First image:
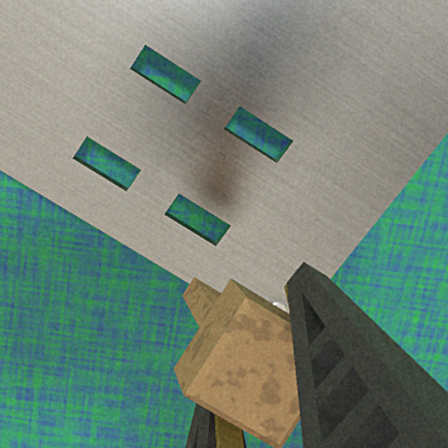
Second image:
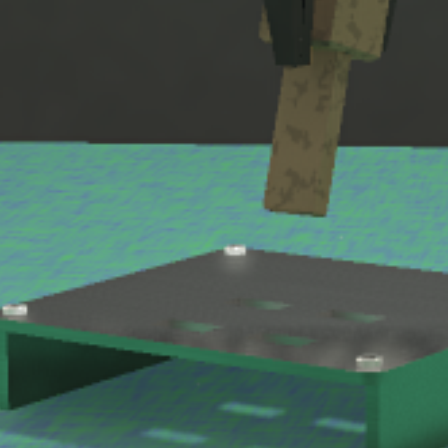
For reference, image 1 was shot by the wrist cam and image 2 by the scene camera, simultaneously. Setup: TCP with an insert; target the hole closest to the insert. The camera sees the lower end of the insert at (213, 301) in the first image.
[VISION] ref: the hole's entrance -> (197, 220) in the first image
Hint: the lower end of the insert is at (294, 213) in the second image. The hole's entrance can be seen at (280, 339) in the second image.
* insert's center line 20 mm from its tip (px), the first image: (232, 329)
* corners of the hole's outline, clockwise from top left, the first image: (178, 193), (231, 225), (215, 246), (163, 214)
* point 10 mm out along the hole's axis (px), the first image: (197, 238)
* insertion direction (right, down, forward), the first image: [0.03, -0.36, 0.93]
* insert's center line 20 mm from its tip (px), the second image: (310, 109)
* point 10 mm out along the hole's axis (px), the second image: (279, 287)
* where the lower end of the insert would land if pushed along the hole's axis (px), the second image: (296, 346)
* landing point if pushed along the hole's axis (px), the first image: (213, 246)
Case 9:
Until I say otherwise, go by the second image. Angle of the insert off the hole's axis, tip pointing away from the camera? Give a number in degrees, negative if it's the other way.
-13
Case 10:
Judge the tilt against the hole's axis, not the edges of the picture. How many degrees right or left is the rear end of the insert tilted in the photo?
10° right.
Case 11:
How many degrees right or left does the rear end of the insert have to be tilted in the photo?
10° left.
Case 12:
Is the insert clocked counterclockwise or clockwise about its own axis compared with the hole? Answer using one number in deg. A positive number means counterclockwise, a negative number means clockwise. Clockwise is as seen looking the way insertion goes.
0
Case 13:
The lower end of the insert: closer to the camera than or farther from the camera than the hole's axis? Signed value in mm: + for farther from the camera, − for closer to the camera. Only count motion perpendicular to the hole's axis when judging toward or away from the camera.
-6.6
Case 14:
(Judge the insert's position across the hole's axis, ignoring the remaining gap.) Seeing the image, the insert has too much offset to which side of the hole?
The right
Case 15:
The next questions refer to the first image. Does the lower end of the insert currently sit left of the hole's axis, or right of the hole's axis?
right
